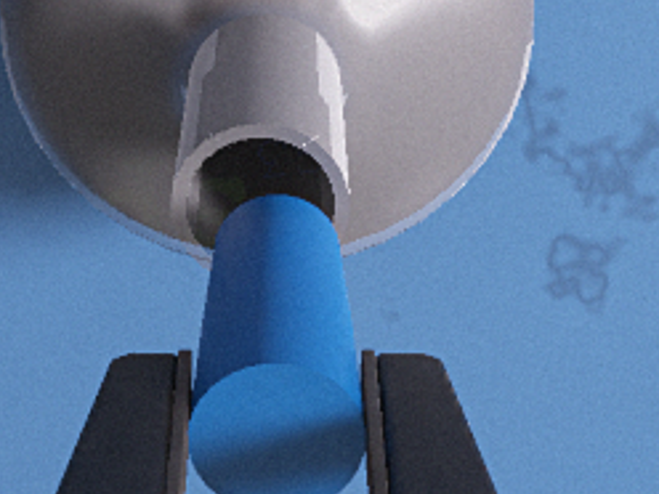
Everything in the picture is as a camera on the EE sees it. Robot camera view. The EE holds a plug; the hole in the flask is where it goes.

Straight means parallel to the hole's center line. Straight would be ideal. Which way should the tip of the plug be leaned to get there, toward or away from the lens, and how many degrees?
Away from the lens, 2°
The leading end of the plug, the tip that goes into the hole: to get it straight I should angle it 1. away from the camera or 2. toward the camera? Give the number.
1
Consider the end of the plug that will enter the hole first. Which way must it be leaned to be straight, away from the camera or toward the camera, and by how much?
Away from the camera, 2°
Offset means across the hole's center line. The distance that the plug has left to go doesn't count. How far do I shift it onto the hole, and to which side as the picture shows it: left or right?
2 mm to the left
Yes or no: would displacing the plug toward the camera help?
Yes
